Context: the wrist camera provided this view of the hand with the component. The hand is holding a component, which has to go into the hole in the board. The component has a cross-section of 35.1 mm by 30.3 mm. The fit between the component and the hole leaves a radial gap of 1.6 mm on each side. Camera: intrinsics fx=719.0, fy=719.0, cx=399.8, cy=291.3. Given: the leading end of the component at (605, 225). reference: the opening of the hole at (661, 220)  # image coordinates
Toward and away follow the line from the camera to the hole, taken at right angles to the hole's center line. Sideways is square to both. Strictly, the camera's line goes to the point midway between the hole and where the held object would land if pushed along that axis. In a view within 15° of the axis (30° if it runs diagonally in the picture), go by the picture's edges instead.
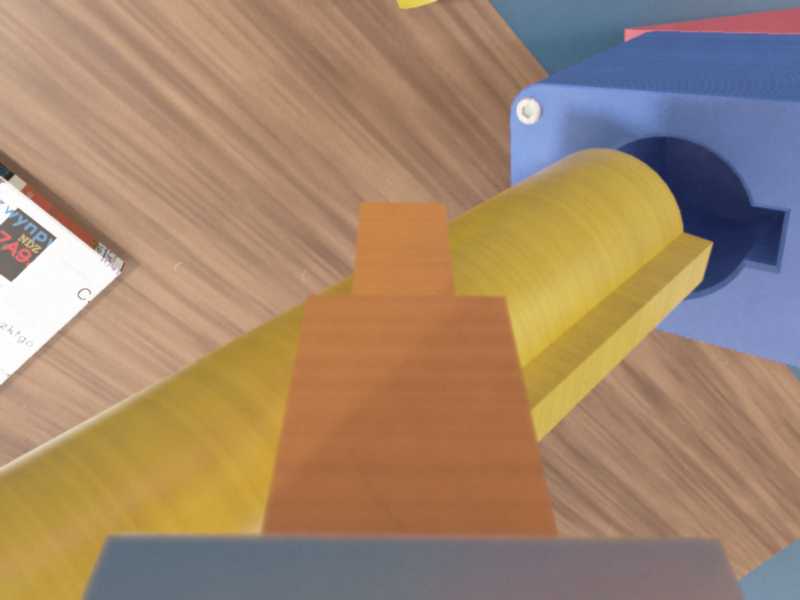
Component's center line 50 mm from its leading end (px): (441, 342)
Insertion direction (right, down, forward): [0.62, -0.42, 0.66]
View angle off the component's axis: 35°
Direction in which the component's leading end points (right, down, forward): [0.66, -0.40, 0.63]
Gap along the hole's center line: 12.2 mm
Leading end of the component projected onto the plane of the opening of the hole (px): (631, 203)

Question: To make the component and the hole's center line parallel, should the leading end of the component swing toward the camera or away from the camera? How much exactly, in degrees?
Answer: Away, 2°

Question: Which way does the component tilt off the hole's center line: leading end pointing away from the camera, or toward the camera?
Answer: Toward

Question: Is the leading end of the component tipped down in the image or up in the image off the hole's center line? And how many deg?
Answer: Down, 2°

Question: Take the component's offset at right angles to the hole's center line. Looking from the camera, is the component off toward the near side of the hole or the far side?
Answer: Far side

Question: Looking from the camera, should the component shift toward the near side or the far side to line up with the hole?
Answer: Near side

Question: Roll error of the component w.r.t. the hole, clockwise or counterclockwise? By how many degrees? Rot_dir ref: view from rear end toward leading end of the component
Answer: Clockwise, 8°

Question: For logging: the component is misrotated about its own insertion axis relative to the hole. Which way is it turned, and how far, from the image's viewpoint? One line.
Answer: clockwise 8 degrees
